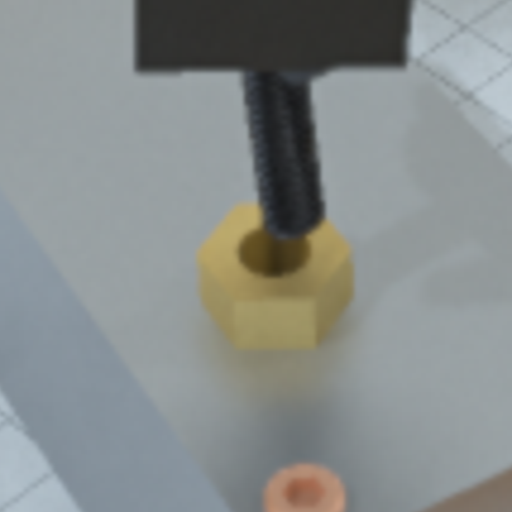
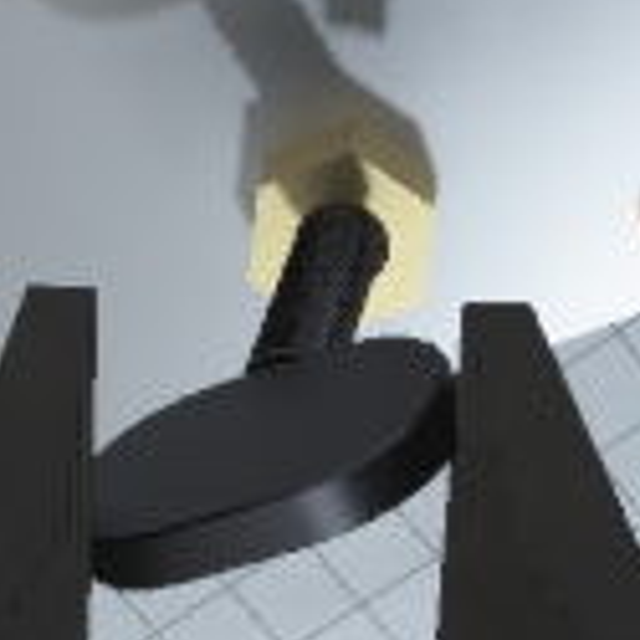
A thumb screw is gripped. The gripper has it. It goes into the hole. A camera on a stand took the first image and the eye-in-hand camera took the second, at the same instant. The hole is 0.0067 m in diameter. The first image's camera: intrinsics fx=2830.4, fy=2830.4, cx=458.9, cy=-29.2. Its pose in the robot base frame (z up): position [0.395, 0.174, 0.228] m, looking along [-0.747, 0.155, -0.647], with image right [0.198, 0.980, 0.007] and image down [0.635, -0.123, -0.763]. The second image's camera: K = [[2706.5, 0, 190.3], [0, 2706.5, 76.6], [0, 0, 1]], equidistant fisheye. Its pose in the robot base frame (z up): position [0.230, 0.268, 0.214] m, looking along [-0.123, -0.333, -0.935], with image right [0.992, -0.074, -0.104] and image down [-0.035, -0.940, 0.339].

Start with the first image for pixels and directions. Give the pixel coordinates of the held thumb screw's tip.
[293, 219]
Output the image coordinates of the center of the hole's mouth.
[274, 250]
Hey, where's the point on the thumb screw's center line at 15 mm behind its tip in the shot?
[276, 85]
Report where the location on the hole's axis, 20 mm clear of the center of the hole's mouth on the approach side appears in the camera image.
[266, 87]
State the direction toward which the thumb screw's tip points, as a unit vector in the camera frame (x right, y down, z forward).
[0.06, 0.82, 0.57]
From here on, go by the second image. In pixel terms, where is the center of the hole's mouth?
[341, 246]
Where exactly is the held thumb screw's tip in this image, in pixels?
[339, 243]
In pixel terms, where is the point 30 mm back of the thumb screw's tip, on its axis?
[257, 474]
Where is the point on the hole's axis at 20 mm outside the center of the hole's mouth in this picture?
[324, 374]
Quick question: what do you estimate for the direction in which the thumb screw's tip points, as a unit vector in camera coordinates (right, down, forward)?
[0.20, -0.39, 0.90]
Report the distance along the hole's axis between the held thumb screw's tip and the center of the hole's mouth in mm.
3.8 mm
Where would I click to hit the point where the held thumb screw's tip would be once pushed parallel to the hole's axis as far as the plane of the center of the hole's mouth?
[342, 221]
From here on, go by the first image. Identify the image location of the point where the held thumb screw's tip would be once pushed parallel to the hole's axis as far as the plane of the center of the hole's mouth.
[294, 248]
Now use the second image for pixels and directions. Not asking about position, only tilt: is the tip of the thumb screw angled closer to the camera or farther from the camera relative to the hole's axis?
closer
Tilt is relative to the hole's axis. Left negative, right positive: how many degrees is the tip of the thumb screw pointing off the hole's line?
5°
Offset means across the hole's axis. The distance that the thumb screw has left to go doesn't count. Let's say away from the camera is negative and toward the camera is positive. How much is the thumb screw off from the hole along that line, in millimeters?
+1.8 mm
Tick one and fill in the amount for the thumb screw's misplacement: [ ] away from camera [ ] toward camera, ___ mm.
Toward camera, 1.8 mm
